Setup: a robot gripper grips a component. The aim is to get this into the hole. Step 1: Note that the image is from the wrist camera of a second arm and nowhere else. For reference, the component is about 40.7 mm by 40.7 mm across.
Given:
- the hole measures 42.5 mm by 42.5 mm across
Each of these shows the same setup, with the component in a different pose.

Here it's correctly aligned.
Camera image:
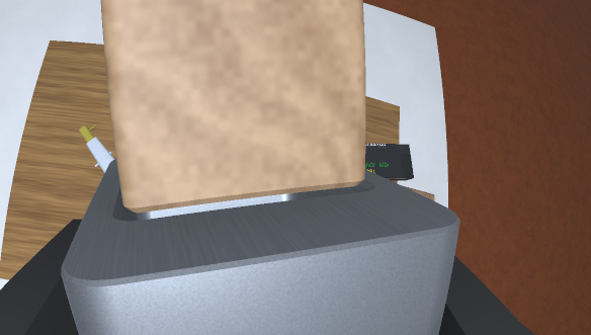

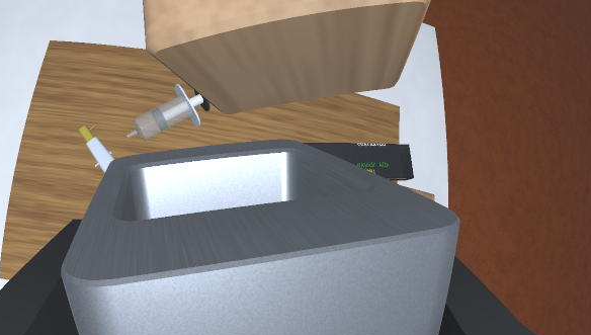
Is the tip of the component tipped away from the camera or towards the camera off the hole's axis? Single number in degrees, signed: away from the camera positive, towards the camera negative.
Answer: -21
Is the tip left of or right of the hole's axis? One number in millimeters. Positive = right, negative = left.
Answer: 14
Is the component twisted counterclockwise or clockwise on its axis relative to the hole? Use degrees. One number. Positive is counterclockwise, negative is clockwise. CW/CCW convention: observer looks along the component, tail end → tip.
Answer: -25
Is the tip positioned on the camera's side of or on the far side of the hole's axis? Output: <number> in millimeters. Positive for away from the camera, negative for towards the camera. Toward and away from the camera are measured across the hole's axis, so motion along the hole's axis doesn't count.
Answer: -7
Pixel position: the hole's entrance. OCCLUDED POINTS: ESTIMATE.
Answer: (230, 172)
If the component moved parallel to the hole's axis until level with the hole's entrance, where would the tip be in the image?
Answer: (303, 178)
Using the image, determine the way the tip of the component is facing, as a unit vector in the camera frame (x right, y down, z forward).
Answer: [0.14, 0.99, 0.03]

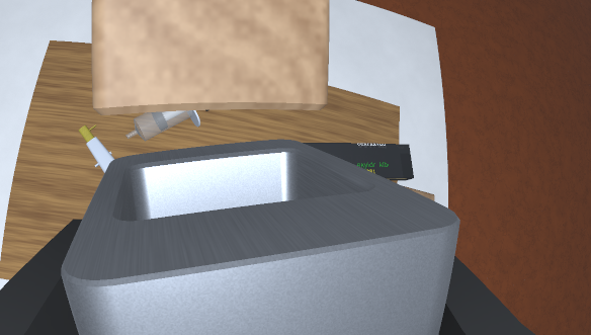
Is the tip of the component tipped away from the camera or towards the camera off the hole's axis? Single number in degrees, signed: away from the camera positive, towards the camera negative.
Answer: -2
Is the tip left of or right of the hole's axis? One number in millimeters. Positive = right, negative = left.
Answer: -6
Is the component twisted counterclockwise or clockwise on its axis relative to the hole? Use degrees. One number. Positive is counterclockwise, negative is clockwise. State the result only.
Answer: 8
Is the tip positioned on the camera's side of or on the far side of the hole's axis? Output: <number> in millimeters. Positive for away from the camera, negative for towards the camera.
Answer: 5
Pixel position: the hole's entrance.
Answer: (230, 172)
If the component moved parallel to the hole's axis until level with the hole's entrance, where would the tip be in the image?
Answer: (198, 170)
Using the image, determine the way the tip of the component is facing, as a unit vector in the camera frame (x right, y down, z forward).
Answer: [-0.01, 0.93, 0.37]

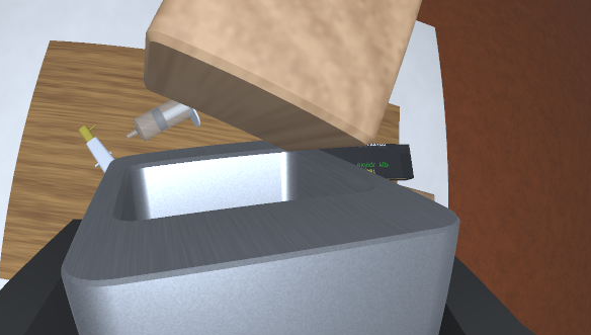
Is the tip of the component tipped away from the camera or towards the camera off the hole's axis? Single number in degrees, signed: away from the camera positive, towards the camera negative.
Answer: -18
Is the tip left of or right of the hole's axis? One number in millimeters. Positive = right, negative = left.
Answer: 2
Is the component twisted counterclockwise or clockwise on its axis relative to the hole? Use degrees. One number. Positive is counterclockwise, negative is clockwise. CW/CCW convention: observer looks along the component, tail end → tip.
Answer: -1
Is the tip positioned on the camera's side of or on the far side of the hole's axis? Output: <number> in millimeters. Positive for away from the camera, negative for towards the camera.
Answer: 0
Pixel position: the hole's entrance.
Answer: (230, 172)
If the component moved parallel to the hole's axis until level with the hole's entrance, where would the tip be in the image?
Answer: (241, 171)
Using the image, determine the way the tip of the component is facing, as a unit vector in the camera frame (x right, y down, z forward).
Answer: [-0.38, 0.92, 0.08]

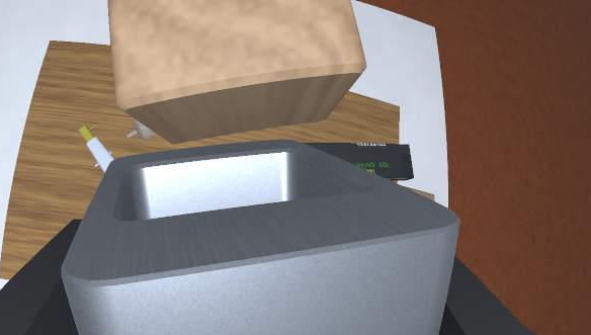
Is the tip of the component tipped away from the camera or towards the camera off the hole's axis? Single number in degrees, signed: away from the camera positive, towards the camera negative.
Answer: -18
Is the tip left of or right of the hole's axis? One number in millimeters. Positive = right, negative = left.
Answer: 4
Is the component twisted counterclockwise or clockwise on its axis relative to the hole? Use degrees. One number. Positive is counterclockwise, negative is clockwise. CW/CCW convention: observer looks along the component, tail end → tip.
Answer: -13
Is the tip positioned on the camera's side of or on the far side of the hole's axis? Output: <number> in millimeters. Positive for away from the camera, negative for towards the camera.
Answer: 1
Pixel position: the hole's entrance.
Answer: (230, 172)
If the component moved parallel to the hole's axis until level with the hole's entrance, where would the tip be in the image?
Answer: (249, 170)
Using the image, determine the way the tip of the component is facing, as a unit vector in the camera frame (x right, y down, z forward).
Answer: [0.16, 0.98, 0.09]

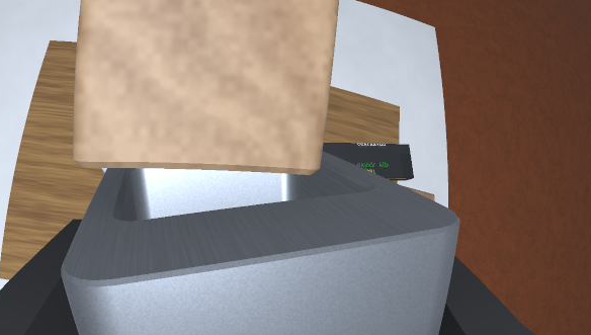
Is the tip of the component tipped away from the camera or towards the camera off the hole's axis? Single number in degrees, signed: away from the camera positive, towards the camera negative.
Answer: -1
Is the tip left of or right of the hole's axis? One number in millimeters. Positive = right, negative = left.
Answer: -8
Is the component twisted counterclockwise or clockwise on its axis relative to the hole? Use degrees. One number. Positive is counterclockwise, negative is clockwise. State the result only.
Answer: 0
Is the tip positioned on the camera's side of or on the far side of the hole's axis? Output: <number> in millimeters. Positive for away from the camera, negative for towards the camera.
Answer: 1
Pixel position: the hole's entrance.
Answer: (230, 172)
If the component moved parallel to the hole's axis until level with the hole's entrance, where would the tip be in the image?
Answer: (192, 174)
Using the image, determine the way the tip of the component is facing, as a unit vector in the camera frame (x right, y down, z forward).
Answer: [-0.09, 0.93, 0.36]

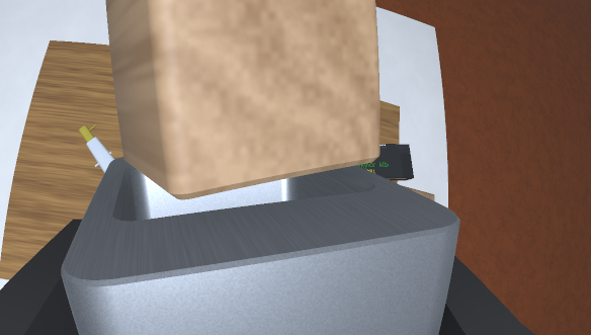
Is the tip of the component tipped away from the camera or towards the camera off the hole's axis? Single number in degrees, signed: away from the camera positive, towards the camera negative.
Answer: 0
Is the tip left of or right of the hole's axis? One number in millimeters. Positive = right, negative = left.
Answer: 2
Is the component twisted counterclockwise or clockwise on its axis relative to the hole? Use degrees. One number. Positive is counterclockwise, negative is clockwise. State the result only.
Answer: 14
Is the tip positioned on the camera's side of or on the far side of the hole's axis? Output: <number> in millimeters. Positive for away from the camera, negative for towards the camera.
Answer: 1
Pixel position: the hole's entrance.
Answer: (230, 172)
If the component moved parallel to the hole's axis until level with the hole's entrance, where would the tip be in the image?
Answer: (240, 171)
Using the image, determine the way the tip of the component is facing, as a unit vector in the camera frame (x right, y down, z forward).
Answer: [0.07, 0.91, 0.40]

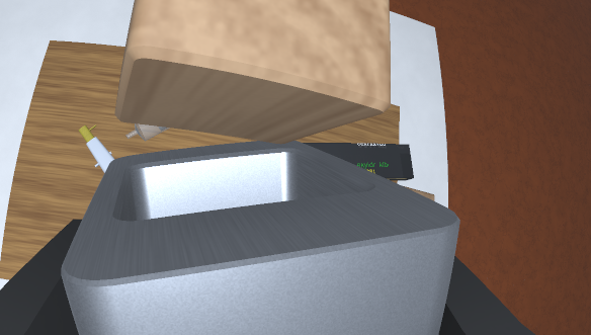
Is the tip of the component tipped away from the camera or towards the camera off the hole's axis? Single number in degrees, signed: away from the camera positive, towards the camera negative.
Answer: -20
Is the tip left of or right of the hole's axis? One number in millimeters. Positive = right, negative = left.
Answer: 1
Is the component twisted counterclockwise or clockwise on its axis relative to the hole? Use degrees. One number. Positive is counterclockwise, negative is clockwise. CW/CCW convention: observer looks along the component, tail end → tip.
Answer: 7
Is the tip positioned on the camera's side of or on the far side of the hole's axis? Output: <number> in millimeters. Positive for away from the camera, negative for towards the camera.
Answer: -7
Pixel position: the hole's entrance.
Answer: (230, 172)
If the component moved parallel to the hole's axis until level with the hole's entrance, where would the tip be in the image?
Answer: (236, 180)
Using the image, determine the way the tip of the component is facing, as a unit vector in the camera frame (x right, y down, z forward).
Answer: [-0.08, 0.99, 0.06]
